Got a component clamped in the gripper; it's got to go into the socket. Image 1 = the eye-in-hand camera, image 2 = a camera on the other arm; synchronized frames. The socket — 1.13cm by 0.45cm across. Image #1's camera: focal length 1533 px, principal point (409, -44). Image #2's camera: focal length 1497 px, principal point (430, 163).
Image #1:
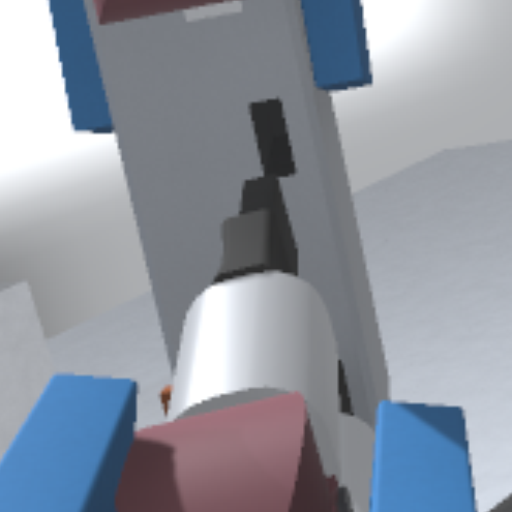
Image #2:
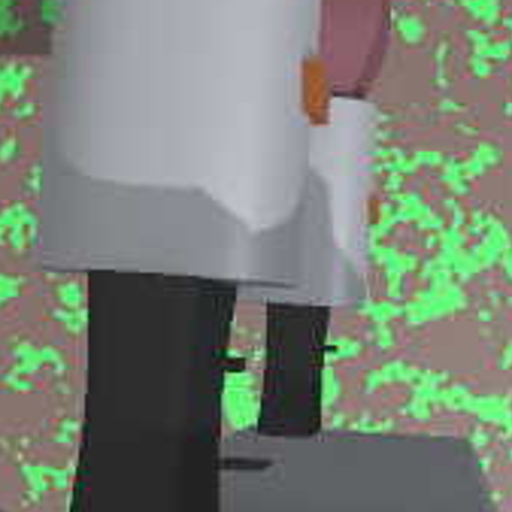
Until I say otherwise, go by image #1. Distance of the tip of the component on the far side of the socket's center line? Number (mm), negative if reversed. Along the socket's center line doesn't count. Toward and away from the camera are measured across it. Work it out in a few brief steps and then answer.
Image #1: tip at (271, 216), socket at (272, 139)
Image #2: tip at (254, 178), socket at (242, 464)
Let g be the gap along the axis, d the offset away from image #1's camera, and s the offset to the right in image #1
s ≈ 1.8 mm
In image #1 it looks 9.2 mm out along the axis: 0.33 g + 0.95 d - 0.01 s = 9.2
In image #2 it looks 24.6 mm out along the axis: 1.0 g + 0.08 d + 0.05 s = 24.6
Solving: g = 24.4 mm, d = 1.2 mm
Final answer: 1.2

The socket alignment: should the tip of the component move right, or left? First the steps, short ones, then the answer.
Tip at (271, 216), socket at (272, 139)
Gap along the axis ≈ 24.5 mm
Pushed straight in, it lands at (283, 150)
Its miss has a component of 13.0 px right
Scale that way ≈ 7.29 px/mm
Offset = 13.0 / 7.29 = 1.8 mm
Final answer: left

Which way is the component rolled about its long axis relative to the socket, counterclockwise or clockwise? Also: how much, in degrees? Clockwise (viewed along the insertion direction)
counterclockwise, 3°

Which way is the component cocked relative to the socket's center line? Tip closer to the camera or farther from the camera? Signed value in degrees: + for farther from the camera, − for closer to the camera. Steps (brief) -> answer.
Tip at (271, 216)
50 mm back along its center line: (254, 434)
If it were straight, that would be at (232, 422)
The difference has a component of 8.2 px farther from the camera
At about 10.19 px/mm, that's 8.2 / 10.19 = 0.8 mm
Its tail end leans asin(0.8 / 50) = 1° that way, so its tip points closer to the camera
Final answer: -1

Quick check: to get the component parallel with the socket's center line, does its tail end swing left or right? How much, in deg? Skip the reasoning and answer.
left, 2°

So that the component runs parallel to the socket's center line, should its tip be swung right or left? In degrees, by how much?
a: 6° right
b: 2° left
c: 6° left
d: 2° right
d

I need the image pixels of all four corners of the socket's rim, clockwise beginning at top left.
(248, 103), (280, 97), (296, 174), (264, 180)

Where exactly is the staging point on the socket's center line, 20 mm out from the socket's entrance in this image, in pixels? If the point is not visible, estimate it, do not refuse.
(261, 190)

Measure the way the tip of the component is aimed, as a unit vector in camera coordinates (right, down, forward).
[-0.06, -0.23, 0.97]

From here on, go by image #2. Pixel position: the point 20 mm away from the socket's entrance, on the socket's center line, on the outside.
(261, 229)

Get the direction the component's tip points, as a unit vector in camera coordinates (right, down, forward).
[-0.03, 0.99, -0.14]

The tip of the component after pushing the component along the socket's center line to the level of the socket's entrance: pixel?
(231, 461)

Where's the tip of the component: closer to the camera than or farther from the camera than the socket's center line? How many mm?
farther, 2.0 mm

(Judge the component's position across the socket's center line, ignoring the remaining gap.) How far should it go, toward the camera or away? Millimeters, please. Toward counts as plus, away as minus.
+2.0 mm

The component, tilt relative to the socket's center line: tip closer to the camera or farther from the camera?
closer
